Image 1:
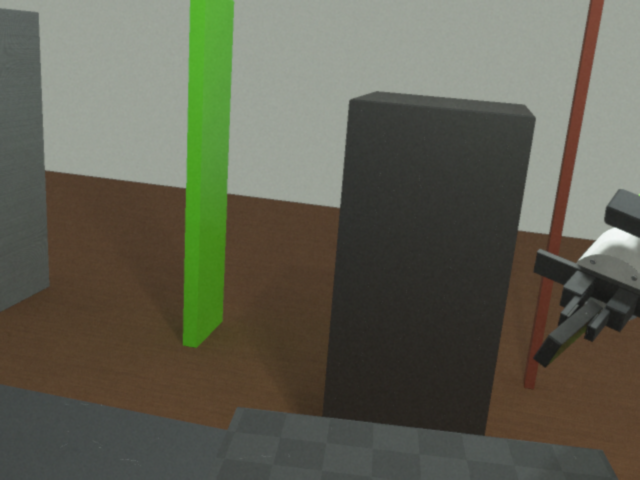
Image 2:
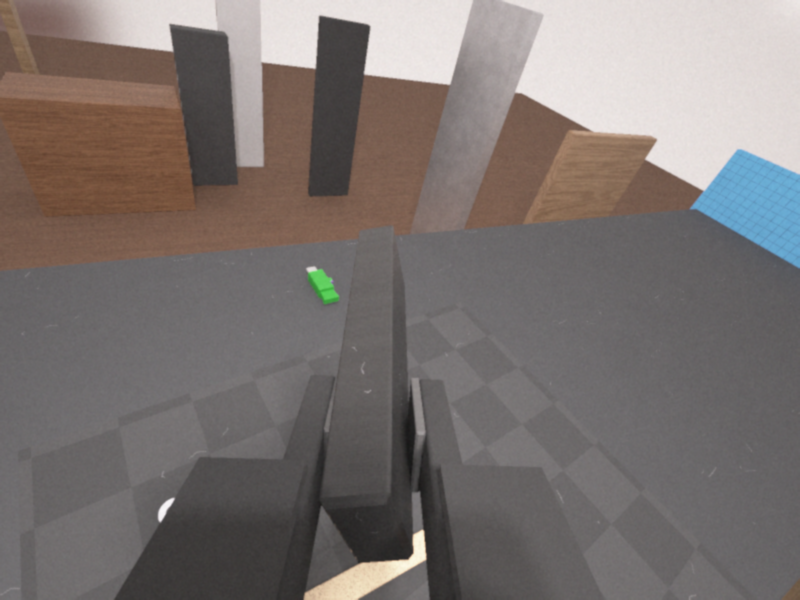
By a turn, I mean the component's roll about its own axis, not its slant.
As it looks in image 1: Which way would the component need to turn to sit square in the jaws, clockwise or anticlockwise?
Anticlockwise
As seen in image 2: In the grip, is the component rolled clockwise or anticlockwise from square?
Anticlockwise
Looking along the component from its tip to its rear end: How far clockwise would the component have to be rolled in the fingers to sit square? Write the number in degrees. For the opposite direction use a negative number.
-13
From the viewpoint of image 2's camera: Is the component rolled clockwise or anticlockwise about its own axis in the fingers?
Anticlockwise
